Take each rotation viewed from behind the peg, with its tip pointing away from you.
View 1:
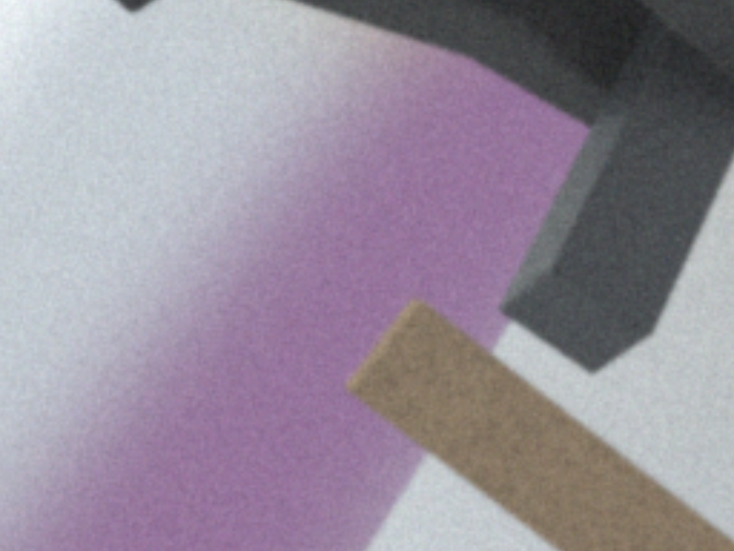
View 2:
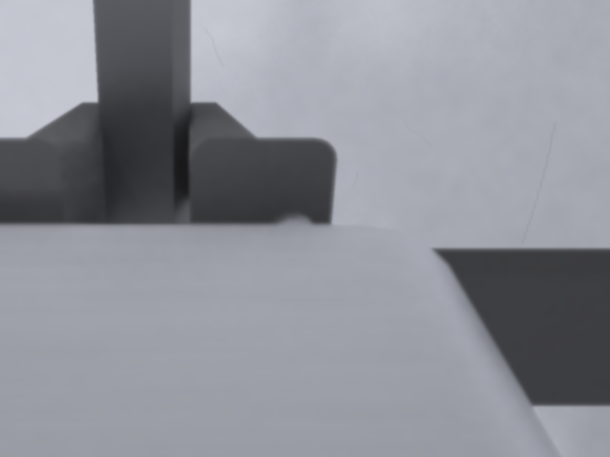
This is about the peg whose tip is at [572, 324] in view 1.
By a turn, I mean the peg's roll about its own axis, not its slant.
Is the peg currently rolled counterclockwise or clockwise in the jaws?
Clockwise
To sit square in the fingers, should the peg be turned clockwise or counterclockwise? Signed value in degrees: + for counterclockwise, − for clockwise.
13
